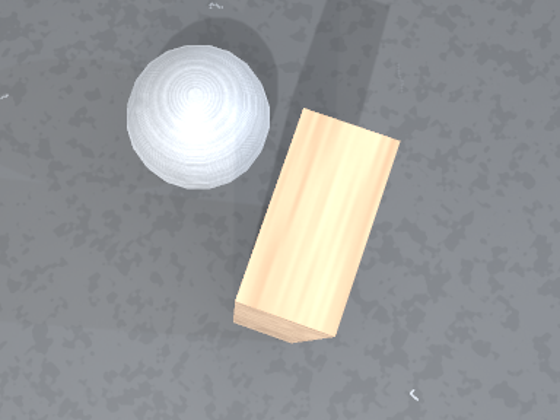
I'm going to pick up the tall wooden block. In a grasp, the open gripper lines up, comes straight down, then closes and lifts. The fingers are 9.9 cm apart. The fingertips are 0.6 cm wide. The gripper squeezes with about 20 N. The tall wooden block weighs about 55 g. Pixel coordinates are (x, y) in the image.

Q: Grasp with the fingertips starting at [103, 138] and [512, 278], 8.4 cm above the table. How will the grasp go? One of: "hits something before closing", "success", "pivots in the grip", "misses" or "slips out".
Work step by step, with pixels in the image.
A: Way in: clear.
The fingers overlap it by 2.7 cm from their tips.
Width at the pads: 2.0 cm
Once gripped, the pads press on it head-on.
Weight: about 55 g
Center of mass: [296, 253], 0.7 cm horizontally from the middle of where it's gripped
The pads can hold that.
Answer: success
